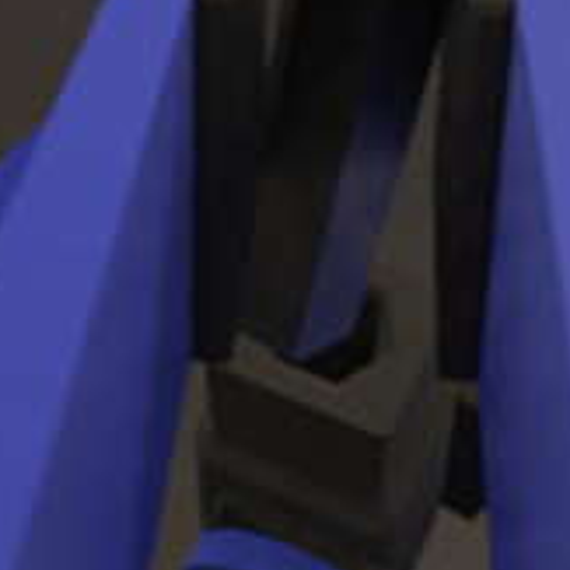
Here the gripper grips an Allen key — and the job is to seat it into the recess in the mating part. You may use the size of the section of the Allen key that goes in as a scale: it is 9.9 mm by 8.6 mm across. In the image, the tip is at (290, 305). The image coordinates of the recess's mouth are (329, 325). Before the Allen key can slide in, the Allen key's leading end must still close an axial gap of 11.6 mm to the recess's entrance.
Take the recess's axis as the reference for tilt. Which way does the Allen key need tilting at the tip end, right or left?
Right
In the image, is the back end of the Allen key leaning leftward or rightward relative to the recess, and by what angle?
Rightward, 6°
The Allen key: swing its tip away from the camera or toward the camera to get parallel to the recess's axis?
Toward
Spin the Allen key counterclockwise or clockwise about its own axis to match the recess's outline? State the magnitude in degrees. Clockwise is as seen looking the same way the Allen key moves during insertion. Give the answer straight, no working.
Counterclockwise, 3 degrees
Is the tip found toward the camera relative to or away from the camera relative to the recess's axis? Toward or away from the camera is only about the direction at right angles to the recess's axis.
Toward
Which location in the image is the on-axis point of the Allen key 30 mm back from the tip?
(348, 63)
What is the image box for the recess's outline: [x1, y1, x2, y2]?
[272, 274, 387, 378]
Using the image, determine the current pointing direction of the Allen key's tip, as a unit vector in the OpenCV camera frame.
[-0.07, 0.61, 0.79]
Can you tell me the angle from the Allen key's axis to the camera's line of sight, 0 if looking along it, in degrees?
29 degrees
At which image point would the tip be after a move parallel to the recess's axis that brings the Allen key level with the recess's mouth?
(290, 383)
